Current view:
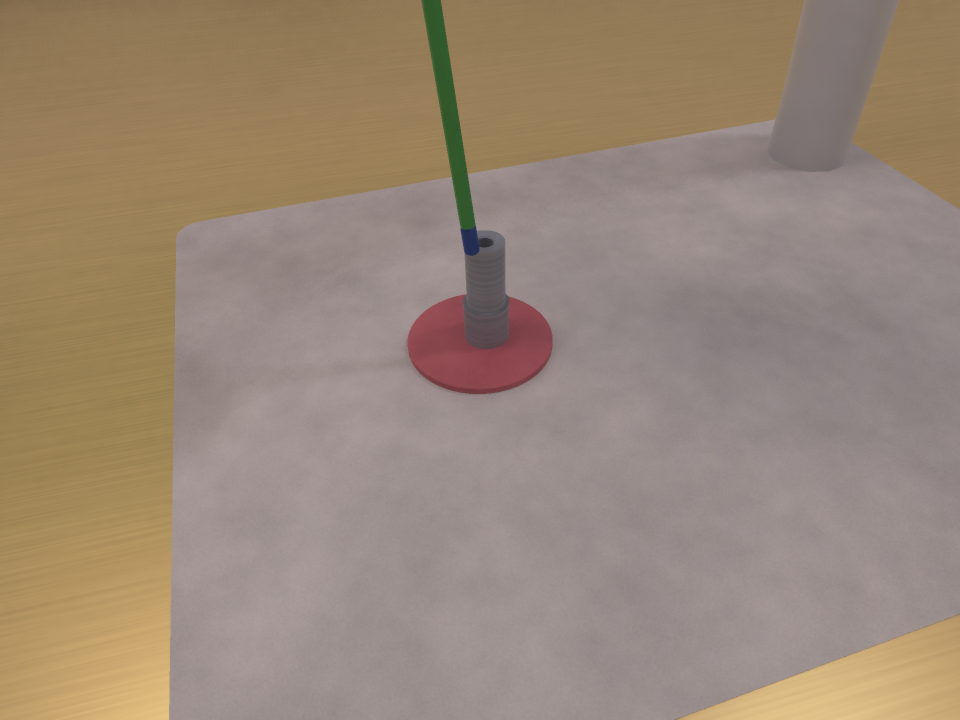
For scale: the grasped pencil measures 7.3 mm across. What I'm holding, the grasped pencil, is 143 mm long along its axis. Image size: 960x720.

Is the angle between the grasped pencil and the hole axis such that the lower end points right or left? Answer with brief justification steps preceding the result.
Lower end at (472, 252)
50 mm back along its center line: (455, 151)
If it were straight, that would be at (468, 152)
The difference has a component of 12.5 px left
At about 2.4 px/mm, that's 12.5 / 2.4 = 5.2 mm
Its top leans asin(5.2 / 50) = 6° that way, so its lower end points right
Final answer: right
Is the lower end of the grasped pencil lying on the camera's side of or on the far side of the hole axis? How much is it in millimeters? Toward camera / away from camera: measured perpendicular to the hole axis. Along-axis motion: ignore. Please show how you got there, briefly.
Lower end at (472, 252), hole at (484, 241)
Gap along the axis ≈ 0.4 mm
Pushed straight in, it lands at (472, 253)
Its miss has a component of 11.4 px towards the camera
Scale that way ≈ 1.19 px/mm
Offset = 11.4 / 1.19 = 9.6 mm
Final answer: camera's side, 9.6 mm
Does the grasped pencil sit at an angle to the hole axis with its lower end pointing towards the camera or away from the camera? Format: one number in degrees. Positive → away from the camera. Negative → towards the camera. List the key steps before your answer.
Lower end at (472, 252)
50 mm back along its center line: (455, 151)
If it were straight, that would be at (468, 152)
The difference has a component of 1.2 px away from the camera
At about 1.11 px/mm, that's 1.2 / 1.11 = 1.1 mm
Its top leans asin(1.1 / 50) = 1° that way, so its lower end points towards the camera
Final answer: -1
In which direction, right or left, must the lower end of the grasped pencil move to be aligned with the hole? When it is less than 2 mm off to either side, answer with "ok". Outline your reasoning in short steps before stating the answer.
Lower end at (472, 252), hole at (484, 241)
Gap along the axis ≈ 0.4 mm
Pushed straight in, it lands at (472, 253)
Its miss has a component of 12.7 px left
Scale that way ≈ 2.12 px/mm
Offset = 12.7 / 2.12 = 6.0 mm
Final answer: right
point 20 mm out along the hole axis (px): (483, 204)
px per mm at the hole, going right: 2.1
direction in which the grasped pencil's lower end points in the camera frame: [0.13, 0.74, 0.66]
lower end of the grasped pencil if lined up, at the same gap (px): (484, 240)
